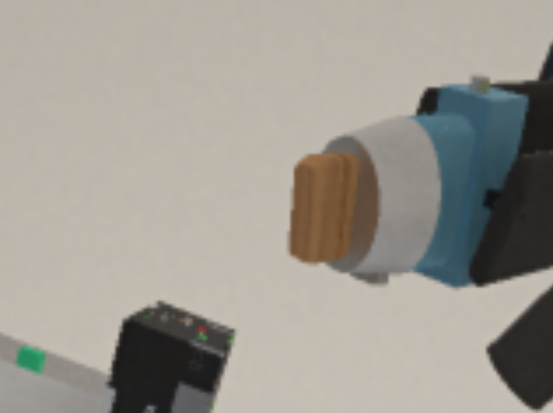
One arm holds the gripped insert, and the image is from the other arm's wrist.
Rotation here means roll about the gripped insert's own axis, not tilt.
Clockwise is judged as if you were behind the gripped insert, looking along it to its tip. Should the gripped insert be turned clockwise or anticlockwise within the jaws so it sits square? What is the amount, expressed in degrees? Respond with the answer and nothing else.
15.0° anticlockwise

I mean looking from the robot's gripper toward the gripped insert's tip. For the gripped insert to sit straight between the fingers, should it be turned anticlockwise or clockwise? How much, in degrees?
15.0° anticlockwise

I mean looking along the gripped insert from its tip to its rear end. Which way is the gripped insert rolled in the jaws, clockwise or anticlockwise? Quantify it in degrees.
15.0° anticlockwise

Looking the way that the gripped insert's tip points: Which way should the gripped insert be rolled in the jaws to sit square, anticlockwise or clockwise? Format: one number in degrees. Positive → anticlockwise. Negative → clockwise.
+15.0
